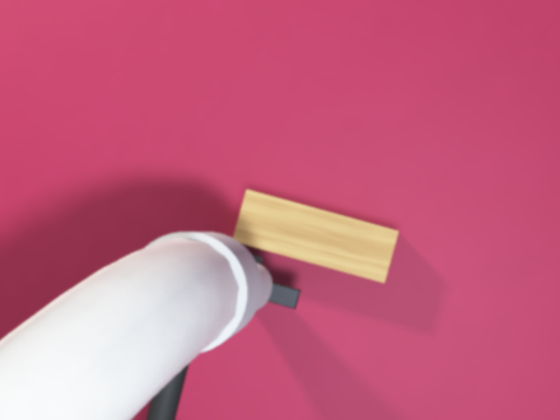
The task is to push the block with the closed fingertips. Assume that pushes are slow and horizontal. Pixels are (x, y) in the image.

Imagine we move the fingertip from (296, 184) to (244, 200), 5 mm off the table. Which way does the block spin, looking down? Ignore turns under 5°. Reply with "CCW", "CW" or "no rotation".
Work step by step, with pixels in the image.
In the image, it goes mostly left.
The center of mass is at (316, 236).
The push's line passes above the center of mass.
Pushing left, above the center of mass, turns it counterclockwise.
Answer: CCW
